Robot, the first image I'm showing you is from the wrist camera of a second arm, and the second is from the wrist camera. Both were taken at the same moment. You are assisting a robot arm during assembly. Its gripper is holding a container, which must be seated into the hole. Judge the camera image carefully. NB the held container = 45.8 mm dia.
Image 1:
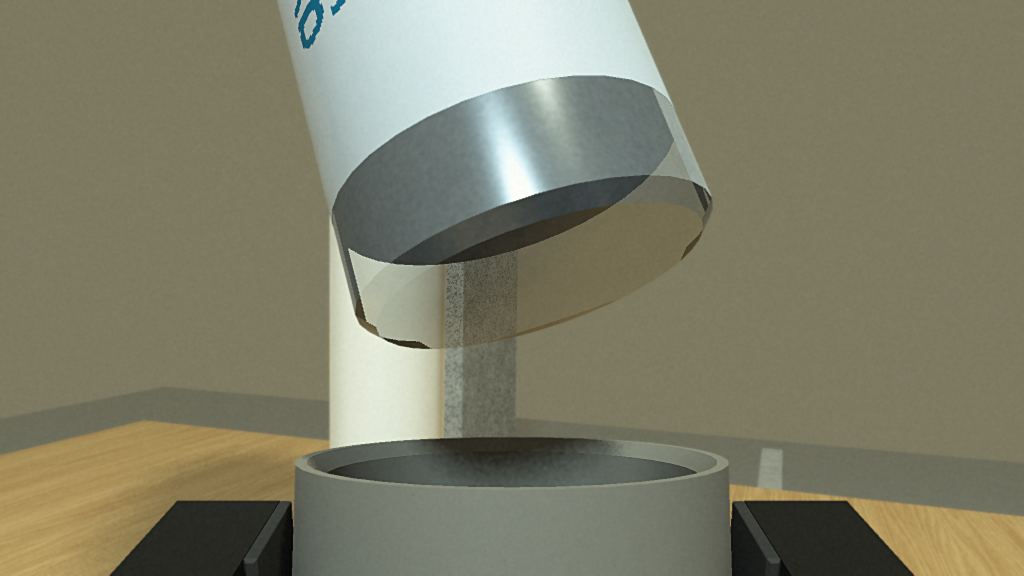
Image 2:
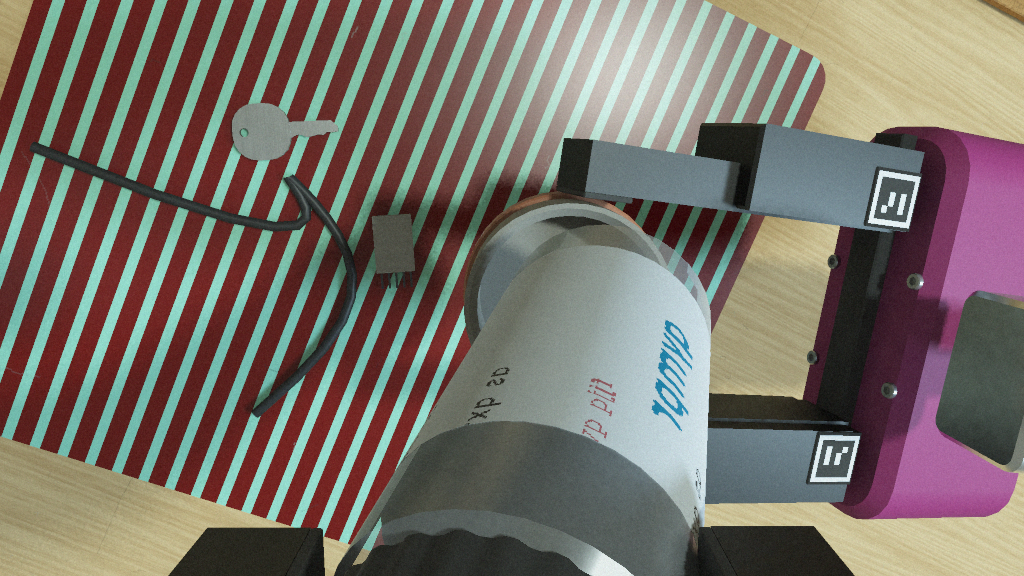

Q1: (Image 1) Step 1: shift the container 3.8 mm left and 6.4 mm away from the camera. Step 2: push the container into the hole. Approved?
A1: No. Tilt the container's tail end 17.1° right and 12.4° toward the camera, pivoting on its leading end. Then make that move, and push it straight in.

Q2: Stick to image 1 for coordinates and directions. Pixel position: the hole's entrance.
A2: (512, 455)

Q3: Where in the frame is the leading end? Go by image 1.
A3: (541, 286)

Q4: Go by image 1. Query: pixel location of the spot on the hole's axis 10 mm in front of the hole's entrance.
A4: (512, 378)

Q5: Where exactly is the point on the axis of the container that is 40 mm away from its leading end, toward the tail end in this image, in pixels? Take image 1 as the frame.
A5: (455, 28)

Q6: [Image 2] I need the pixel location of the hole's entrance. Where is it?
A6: (569, 309)

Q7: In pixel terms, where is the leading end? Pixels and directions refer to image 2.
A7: (607, 316)

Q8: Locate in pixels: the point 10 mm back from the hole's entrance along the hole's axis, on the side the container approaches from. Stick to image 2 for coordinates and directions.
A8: (572, 317)

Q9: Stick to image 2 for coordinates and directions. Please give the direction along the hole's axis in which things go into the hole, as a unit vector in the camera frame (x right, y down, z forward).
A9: [0.00, -0.17, 0.99]

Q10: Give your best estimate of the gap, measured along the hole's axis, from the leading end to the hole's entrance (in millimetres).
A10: 21.4 mm

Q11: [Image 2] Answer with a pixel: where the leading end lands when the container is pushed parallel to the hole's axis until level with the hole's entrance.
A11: (596, 298)

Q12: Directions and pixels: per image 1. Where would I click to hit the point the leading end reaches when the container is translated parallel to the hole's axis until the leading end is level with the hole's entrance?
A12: (542, 462)

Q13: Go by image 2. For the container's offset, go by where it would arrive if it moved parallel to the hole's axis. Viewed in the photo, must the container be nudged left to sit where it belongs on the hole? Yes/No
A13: Yes

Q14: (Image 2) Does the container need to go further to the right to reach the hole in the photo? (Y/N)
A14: N
